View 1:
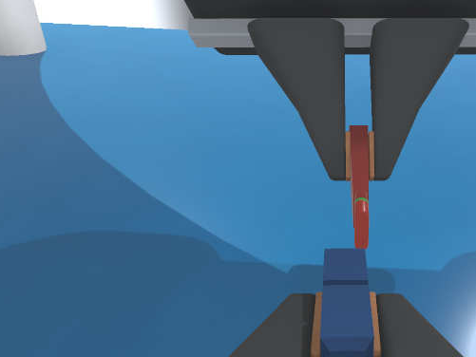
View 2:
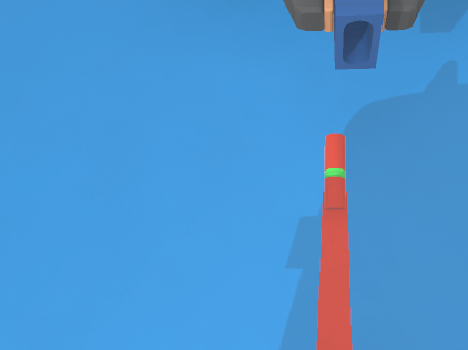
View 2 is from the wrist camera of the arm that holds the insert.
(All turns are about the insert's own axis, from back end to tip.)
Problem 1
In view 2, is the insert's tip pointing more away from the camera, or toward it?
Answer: Away

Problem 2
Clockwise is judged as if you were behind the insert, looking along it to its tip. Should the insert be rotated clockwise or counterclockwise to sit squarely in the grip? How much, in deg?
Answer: 0 deg
